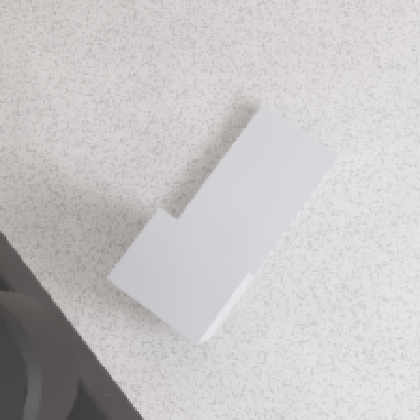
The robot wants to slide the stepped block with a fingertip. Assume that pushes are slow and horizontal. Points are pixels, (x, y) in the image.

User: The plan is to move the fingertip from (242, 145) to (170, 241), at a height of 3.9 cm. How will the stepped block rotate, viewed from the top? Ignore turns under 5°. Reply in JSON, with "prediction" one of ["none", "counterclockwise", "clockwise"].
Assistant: {"prediction": "counterclockwise"}
